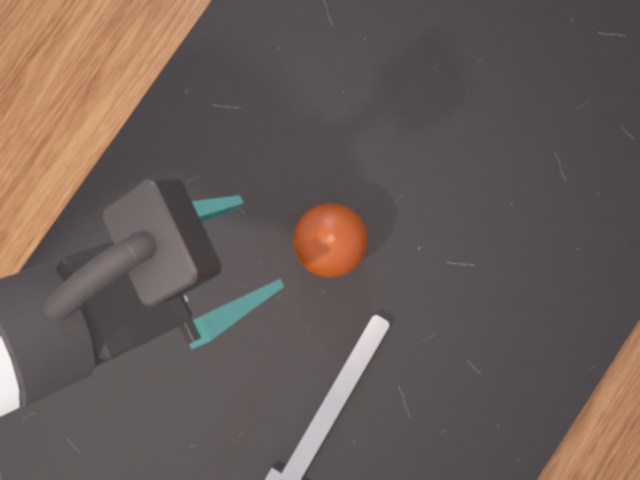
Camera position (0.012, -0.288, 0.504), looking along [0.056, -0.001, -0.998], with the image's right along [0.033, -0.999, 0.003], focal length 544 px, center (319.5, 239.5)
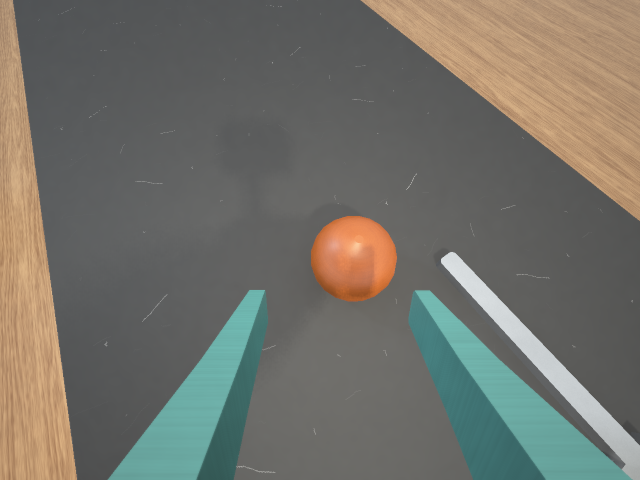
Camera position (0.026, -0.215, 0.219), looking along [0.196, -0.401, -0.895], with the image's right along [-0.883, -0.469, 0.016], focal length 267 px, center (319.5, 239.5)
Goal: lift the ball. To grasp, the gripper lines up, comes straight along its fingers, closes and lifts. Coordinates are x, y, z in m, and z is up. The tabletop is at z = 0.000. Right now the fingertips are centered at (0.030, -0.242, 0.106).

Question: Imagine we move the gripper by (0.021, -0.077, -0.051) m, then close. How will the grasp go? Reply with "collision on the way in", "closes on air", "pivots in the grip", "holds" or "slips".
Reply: slips

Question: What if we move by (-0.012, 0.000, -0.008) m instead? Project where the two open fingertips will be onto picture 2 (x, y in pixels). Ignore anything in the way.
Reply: (292, 321) and (430, 322)

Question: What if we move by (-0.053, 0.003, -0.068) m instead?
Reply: (356, 375) and (455, 375)

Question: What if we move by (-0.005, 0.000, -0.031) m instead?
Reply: (284, 323) and (401, 323)

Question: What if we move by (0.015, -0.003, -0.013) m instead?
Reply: (248, 291) and (375, 291)

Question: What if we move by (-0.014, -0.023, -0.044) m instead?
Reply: (319, 299) and (421, 299)

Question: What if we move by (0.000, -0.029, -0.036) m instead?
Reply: (304, 275) and (407, 276)

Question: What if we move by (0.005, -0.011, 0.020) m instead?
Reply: (262, 260) and (424, 261)

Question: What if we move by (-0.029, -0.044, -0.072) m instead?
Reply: (352, 292) and (438, 292)
